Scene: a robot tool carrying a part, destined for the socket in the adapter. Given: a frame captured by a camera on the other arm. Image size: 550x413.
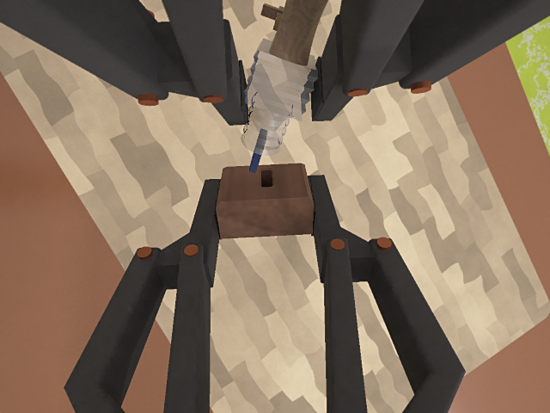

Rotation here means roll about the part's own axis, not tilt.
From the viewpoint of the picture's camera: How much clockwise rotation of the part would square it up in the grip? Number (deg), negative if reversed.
-5

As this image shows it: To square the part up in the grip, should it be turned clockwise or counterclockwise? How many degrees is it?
5° counterclockwise
